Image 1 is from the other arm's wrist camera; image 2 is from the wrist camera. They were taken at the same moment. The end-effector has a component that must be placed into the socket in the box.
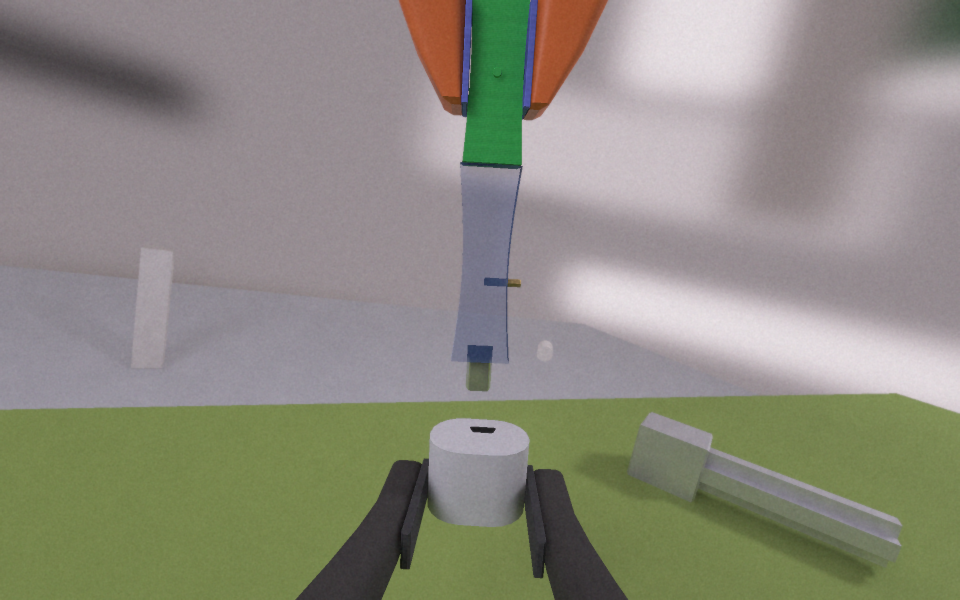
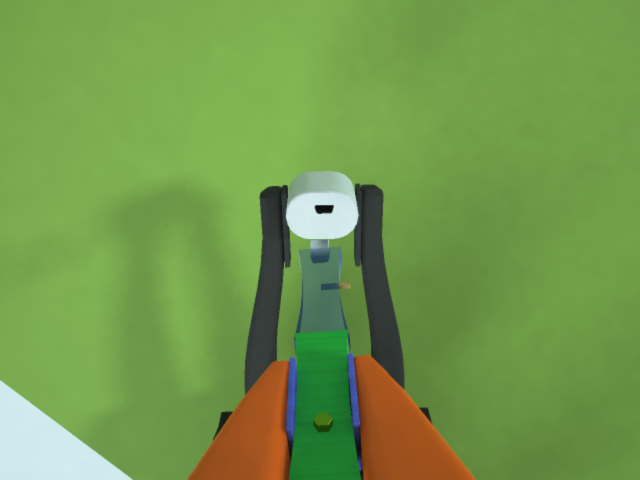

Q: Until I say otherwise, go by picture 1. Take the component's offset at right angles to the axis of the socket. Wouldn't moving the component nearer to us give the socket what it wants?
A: No
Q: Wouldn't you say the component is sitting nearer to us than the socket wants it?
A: Yes
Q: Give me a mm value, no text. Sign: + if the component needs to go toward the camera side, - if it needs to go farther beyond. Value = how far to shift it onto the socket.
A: -6
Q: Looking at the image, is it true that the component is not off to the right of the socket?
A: Yes
